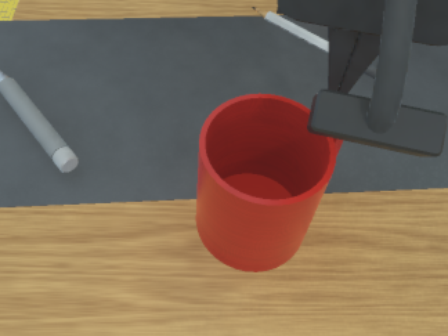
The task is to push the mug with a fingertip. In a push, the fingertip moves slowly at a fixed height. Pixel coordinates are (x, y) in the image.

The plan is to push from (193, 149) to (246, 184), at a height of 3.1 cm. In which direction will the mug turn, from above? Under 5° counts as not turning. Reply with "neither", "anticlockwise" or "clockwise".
neither
